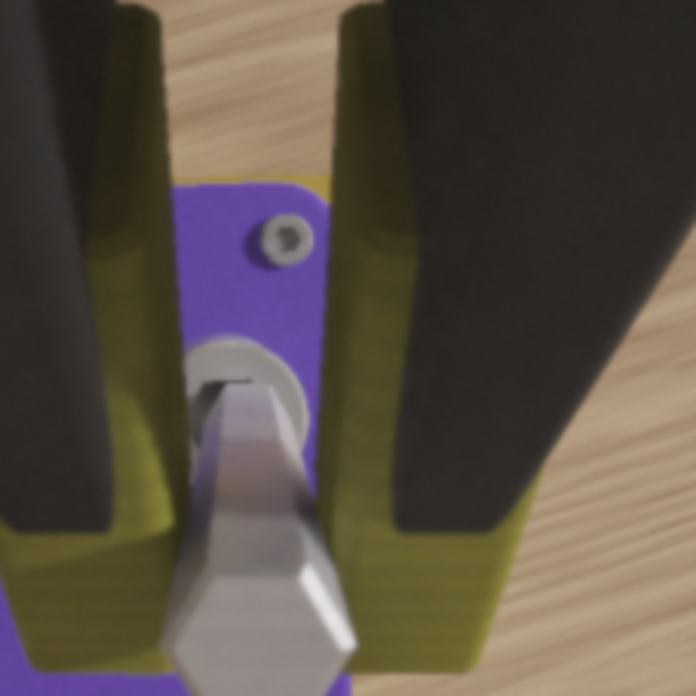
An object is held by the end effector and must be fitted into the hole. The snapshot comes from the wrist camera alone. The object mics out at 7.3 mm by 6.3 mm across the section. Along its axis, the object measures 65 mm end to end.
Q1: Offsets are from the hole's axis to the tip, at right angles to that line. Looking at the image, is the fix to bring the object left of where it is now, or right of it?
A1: The fix is to bring it left.
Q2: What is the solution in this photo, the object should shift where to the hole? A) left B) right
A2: A
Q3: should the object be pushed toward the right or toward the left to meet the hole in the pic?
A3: toward the left
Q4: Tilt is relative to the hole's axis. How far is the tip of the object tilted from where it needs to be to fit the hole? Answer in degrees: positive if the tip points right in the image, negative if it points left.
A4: +4.5°
